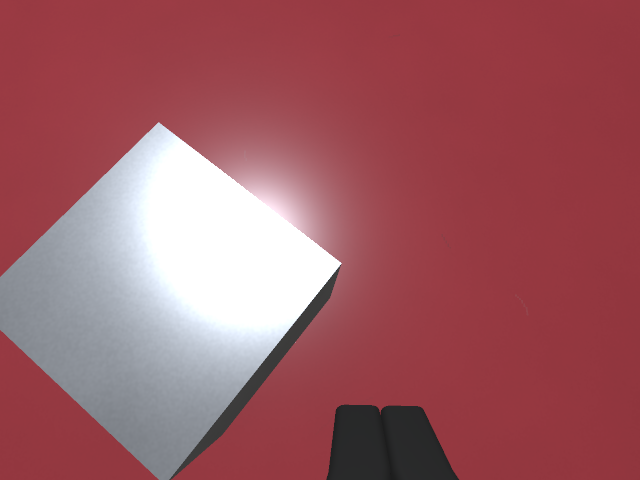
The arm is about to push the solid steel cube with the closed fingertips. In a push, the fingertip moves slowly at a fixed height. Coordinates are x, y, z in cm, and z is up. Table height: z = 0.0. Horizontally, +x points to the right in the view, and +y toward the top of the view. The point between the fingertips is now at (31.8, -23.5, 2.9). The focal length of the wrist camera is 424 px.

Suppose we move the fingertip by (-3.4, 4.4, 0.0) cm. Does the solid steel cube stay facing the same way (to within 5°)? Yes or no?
No
